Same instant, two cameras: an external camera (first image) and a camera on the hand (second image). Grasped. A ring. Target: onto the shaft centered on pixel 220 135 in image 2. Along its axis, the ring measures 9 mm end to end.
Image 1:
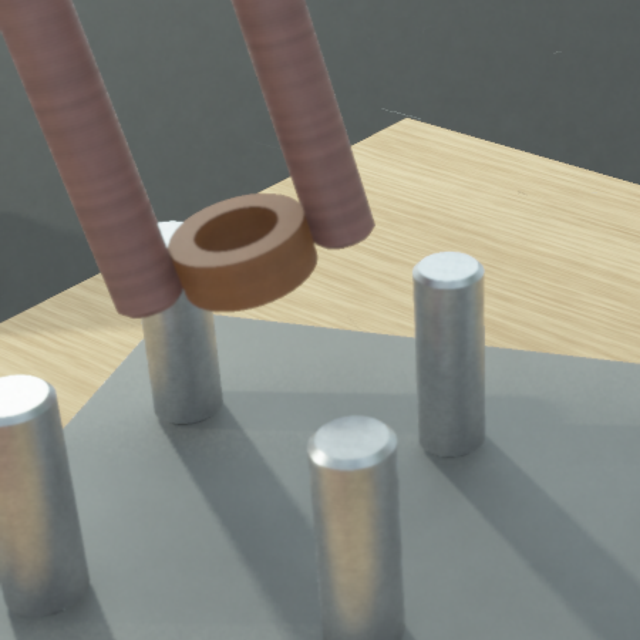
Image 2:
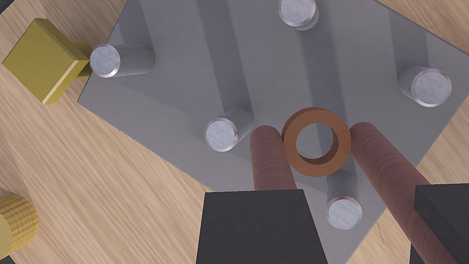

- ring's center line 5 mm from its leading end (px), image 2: [315, 141]
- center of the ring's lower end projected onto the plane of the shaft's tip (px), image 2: [313, 136]
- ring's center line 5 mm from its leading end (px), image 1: [243, 248]
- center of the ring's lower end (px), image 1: [252, 274]
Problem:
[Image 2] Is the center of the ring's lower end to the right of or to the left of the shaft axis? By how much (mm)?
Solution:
right, 32.5 mm
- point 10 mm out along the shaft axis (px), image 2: [213, 140]
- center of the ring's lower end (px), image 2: [313, 139]
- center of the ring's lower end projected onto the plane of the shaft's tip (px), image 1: [254, 297]
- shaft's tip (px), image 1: [448, 266]
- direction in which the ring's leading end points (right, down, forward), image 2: [0.00, -0.16, 0.99]
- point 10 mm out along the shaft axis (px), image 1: [447, 214]
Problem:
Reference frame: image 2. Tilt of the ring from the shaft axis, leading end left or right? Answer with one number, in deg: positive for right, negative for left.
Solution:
-12
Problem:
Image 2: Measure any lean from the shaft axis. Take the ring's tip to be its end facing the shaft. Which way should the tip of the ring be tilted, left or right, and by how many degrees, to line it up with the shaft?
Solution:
Right, 12 degrees
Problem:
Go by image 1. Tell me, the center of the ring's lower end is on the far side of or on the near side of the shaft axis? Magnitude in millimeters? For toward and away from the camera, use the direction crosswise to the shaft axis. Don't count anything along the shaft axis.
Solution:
near side, 6.5 mm
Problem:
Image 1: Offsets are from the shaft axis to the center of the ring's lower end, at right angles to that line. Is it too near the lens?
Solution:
Yes
